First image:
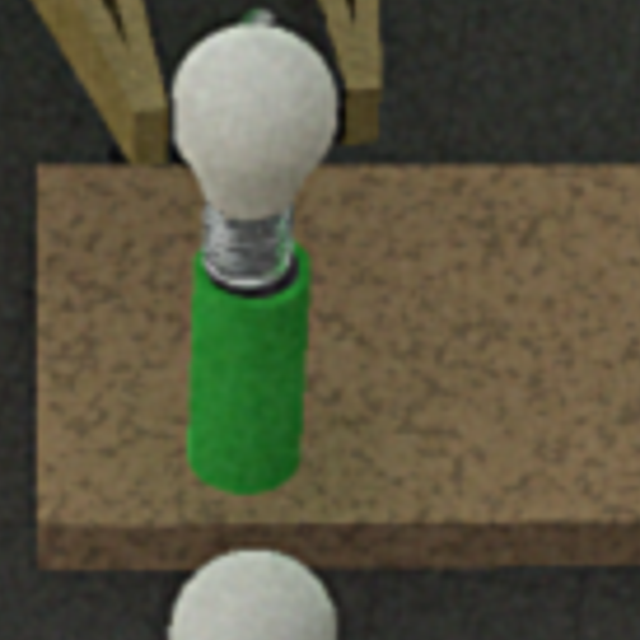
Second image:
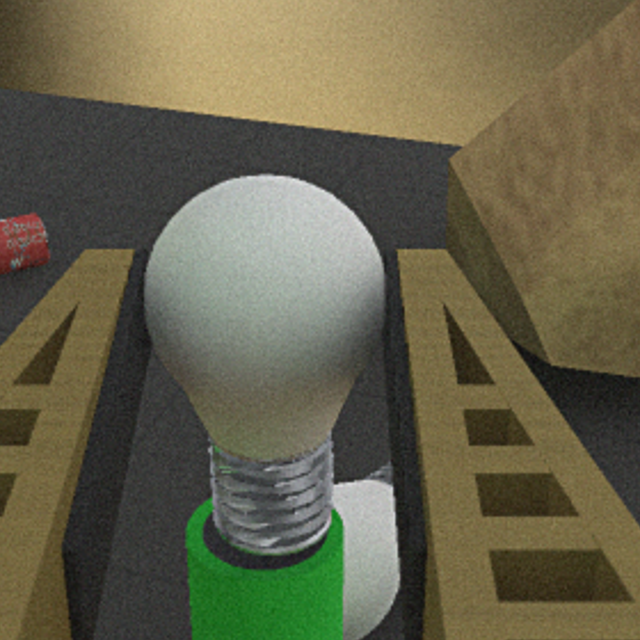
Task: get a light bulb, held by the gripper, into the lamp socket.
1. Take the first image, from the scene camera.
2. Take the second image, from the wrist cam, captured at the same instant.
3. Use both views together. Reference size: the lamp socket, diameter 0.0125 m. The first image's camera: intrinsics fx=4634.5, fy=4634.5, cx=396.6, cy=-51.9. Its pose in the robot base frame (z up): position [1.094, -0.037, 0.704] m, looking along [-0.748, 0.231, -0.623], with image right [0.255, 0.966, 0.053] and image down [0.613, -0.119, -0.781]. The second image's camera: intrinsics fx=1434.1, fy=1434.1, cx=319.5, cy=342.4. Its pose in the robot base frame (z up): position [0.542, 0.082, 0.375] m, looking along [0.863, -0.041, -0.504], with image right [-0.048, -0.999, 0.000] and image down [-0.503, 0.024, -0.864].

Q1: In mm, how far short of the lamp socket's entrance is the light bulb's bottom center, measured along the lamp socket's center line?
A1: 1.3 mm
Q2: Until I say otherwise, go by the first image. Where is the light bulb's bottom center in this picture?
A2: (246, 260)
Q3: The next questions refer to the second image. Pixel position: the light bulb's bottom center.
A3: (273, 519)
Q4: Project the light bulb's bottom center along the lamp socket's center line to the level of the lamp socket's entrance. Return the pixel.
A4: (273, 530)
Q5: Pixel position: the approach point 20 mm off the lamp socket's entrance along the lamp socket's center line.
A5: (260, 357)
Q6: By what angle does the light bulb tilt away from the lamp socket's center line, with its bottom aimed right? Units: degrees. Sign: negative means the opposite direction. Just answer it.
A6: +1
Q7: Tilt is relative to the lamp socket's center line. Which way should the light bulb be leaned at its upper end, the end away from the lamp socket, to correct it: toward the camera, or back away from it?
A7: Back away from it
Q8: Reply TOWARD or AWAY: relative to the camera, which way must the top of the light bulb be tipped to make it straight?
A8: AWAY
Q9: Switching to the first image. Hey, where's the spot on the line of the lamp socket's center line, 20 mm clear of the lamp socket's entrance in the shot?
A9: (257, 153)
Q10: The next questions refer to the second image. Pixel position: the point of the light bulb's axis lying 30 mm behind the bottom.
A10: (263, 253)
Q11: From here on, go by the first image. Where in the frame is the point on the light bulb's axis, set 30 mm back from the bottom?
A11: (255, 81)
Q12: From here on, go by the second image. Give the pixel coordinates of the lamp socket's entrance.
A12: (265, 530)
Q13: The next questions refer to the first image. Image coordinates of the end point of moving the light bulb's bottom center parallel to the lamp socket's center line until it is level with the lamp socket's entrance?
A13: (246, 267)
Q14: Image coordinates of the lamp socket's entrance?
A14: (252, 267)
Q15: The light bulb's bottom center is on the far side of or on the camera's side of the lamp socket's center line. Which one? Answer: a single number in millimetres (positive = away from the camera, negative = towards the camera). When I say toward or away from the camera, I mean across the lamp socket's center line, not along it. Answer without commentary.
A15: -0.1
